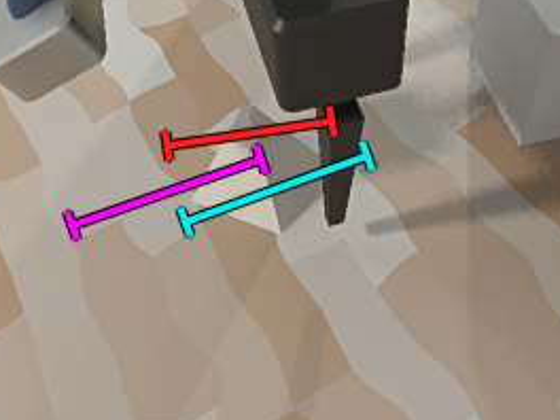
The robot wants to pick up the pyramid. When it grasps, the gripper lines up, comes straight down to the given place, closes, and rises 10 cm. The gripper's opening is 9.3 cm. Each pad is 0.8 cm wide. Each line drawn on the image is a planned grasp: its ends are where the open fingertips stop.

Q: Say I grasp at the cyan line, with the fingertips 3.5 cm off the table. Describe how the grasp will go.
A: The fingers miss it, and close on air.
